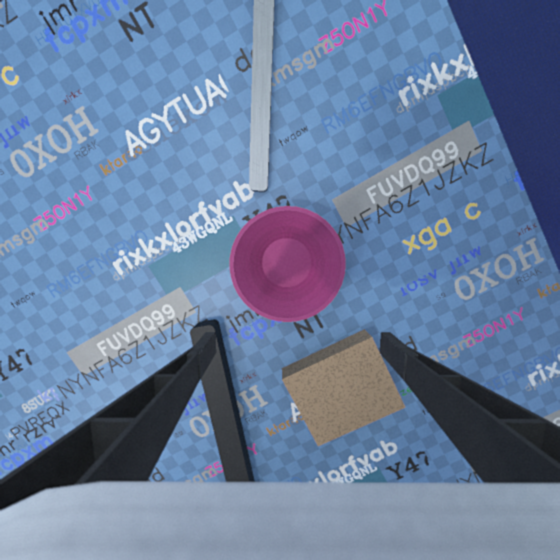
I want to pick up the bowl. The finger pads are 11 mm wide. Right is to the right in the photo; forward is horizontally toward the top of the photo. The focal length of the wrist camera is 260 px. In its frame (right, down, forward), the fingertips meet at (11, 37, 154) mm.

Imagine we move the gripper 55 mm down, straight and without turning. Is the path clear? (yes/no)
yes

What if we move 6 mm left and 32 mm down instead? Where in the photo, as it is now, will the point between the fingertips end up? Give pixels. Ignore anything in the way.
(286, 325)

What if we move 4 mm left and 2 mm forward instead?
(291, 339)
